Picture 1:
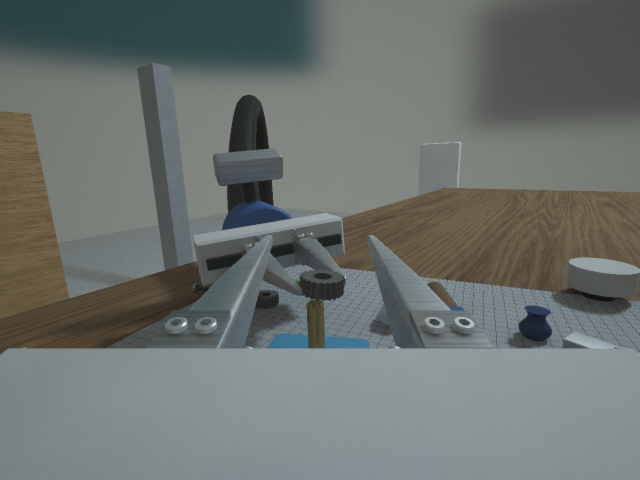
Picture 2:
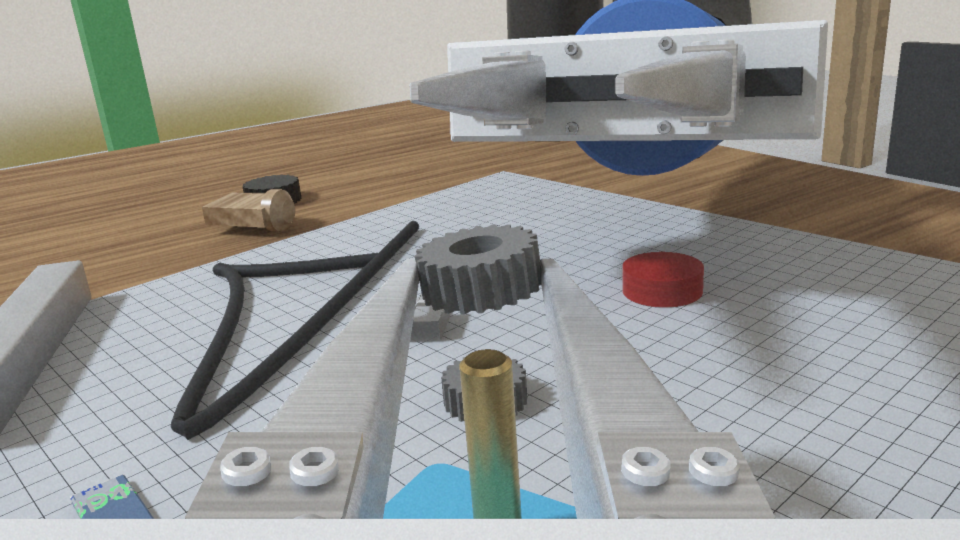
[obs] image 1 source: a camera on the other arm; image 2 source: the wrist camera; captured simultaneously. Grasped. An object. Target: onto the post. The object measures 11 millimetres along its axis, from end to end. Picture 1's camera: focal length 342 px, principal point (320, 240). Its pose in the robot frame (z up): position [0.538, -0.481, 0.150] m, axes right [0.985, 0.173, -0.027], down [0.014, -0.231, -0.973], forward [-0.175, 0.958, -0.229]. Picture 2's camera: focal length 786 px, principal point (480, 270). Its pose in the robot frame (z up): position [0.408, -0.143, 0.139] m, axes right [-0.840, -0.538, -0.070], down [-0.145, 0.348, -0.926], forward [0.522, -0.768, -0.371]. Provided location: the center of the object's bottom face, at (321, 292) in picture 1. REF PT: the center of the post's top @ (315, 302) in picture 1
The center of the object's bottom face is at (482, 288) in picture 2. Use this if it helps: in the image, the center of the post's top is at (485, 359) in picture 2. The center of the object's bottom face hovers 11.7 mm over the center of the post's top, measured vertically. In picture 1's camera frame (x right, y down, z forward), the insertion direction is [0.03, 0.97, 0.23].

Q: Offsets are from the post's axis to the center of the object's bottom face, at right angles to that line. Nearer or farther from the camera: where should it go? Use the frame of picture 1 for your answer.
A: farther
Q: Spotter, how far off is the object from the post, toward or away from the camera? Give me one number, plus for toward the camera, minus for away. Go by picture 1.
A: +11.8 mm
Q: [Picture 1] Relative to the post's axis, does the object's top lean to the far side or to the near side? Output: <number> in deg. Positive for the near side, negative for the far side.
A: -1
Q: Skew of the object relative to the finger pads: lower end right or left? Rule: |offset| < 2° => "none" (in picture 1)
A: left
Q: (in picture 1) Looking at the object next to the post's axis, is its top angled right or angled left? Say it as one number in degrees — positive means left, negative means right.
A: -5
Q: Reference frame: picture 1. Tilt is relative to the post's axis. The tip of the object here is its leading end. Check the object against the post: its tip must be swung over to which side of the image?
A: Right
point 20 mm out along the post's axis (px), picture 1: (314, 273)
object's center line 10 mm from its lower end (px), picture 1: (322, 277)
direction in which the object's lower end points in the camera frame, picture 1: [-0.05, 0.98, 0.21]
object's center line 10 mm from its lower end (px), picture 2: (476, 247)
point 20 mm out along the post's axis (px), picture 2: (478, 275)
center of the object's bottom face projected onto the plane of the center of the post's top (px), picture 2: (486, 333)
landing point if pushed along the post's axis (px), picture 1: (322, 309)
